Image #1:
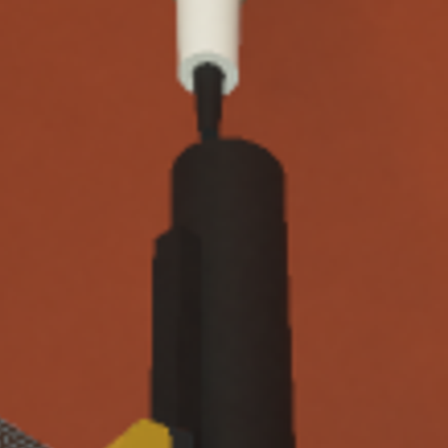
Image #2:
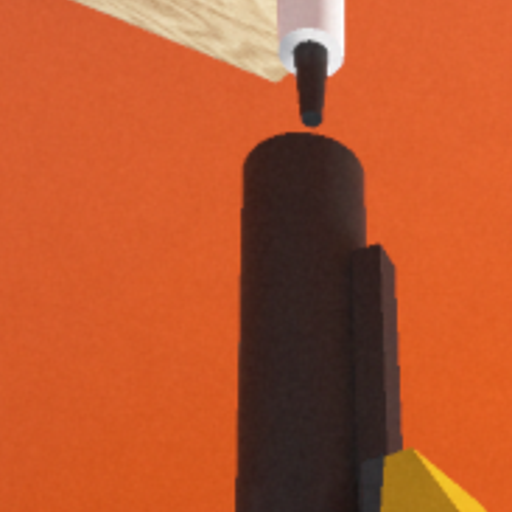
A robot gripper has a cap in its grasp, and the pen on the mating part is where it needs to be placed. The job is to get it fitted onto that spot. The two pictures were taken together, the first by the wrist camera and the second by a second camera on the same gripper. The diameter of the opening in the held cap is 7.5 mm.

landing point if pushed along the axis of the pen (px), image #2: (303, 132)
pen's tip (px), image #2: (311, 119)
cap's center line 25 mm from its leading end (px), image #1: (231, 398)
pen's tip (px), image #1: (209, 135)
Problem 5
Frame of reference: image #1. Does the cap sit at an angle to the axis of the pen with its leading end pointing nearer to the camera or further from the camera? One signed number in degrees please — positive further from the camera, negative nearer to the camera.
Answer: 0
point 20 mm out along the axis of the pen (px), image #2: (313, 302)
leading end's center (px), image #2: (304, 173)
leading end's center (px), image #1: (228, 175)
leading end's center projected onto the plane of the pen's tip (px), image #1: (227, 137)
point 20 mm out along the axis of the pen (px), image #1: (209, 305)
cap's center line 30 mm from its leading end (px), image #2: (305, 468)
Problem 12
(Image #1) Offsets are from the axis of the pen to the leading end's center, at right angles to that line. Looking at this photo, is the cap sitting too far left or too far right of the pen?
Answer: It's sitting too far right.
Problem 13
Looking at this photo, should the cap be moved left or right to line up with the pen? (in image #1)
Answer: It should be moved left.
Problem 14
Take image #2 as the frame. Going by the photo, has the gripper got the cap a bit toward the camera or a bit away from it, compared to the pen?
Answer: A bit away from the camera, 2 mm.
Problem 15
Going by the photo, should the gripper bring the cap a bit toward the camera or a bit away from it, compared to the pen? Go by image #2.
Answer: A bit toward the camera, 2 mm.
